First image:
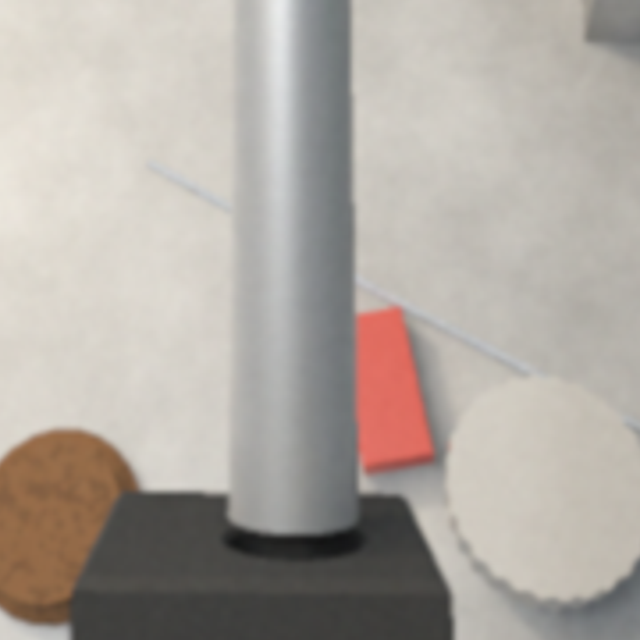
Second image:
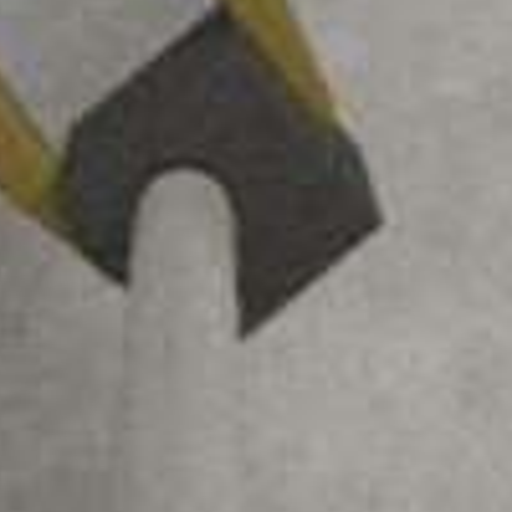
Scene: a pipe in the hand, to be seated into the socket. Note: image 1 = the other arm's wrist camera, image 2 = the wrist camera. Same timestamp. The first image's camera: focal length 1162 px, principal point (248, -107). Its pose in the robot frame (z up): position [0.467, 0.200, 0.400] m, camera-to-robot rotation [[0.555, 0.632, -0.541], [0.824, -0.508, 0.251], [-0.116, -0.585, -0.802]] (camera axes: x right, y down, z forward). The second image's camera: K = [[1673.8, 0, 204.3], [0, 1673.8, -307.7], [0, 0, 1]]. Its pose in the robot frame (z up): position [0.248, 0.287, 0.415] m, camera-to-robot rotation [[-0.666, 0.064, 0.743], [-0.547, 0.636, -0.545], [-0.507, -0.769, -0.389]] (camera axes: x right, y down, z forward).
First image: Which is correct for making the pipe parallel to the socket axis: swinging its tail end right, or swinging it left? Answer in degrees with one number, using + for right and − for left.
0.0
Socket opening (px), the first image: (294, 538)
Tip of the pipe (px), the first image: (294, 515)
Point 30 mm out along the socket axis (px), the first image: (293, 252)
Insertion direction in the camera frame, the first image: [-0.01, 0.97, -0.25]
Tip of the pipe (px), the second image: (184, 217)
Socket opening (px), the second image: (184, 212)
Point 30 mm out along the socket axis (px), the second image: (182, 287)
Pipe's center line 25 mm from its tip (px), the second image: (182, 279)
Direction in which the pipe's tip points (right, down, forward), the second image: [0.00, -0.03, 1.00]
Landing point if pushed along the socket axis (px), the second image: (184, 211)
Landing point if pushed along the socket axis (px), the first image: (294, 538)
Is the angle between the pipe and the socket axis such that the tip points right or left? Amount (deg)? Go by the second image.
0.0°
